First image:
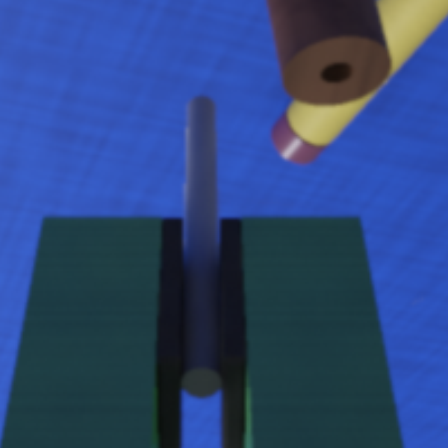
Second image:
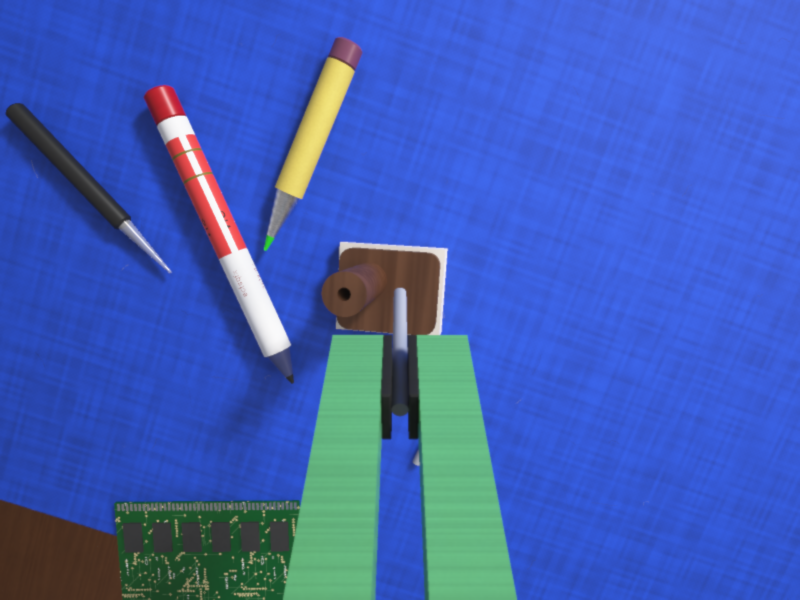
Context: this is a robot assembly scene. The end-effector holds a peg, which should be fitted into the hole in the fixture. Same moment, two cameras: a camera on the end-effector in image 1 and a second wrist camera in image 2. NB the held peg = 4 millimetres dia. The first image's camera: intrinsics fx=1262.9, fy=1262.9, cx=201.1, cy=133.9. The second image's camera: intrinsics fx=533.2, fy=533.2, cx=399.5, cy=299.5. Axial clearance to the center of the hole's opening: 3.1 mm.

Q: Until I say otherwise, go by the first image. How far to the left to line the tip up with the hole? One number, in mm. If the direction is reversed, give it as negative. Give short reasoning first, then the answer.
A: Tip at [201, 108], hole at [337, 72]
Gap along the axis ≈ 3.1 mm
Pushed straight in, it lands at [198, 90]
Its miss has a component of 138.9 px to the left
Scale that way ≈ 7.28 px/mm
Offset = 138.9 / 7.28 = 19.1 mm
Answer: -19.1
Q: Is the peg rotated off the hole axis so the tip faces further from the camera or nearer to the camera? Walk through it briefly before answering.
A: If it were straight, the peg would be seen about 54° from end-on
It's seen about 30° from end-on
Its rear end leans 54 - 30 = 24° nearer to the camera, so its tip points further from the camera
Answer: further
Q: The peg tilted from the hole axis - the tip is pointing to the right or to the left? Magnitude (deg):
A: right, 3°
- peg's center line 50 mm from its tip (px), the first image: [201, 352]
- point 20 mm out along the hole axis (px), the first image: [364, 194]
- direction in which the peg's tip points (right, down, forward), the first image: [0.00, -0.52, 0.86]
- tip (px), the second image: [400, 293]
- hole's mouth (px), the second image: [344, 294]
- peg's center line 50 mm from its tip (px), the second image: [400, 396]
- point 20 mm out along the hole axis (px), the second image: [329, 302]
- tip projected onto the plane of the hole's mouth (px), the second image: [401, 292]
